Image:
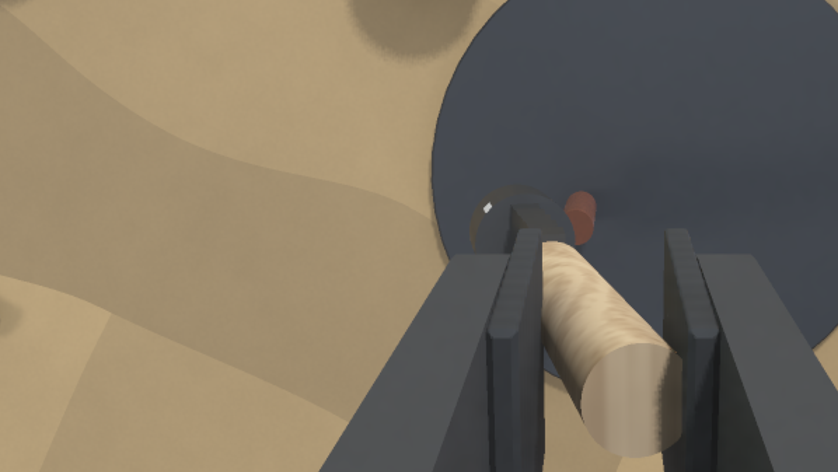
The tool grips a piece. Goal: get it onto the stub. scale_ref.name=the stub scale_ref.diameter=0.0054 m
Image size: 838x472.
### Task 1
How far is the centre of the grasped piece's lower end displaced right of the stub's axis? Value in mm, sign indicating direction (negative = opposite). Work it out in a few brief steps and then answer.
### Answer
Leading end at (516, 230), stub at (575, 227)
Gap along the axis ≈ 1.5 mm
Pushed straight on, it lands at (517, 228)
Its miss has a component of 58.7 px left
Scale that way ≈ 6.57 px/mm
Offset = 58.7 / 6.57 = 8.9 mm
=> -8.9
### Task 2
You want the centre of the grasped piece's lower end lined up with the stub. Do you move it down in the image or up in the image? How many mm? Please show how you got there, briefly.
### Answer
Leading end at (516, 230), stub at (575, 227)
Gap along the axis ≈ 1.5 mm
Pushed straight on, it lands at (517, 228)
Its miss has a component of 1.1 px down in the image
Scale that way ≈ 6.5 px/mm
Offset = 1.1 / 6.5 = 0.2 mm
=> Up, 0.2 mm
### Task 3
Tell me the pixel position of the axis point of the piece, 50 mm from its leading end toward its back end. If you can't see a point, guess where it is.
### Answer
(569, 303)
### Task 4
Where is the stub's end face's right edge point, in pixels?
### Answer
(593, 227)
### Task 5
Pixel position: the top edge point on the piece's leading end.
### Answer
(515, 184)
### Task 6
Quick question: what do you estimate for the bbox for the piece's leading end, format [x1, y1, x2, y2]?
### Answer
[469, 184, 561, 275]
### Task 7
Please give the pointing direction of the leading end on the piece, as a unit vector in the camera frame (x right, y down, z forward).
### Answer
[-0.19, -0.14, 0.97]
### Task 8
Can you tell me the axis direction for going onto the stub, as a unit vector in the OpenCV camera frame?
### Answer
[0.01, -0.14, 0.99]
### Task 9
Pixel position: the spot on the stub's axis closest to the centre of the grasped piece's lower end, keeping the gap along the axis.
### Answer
(575, 229)
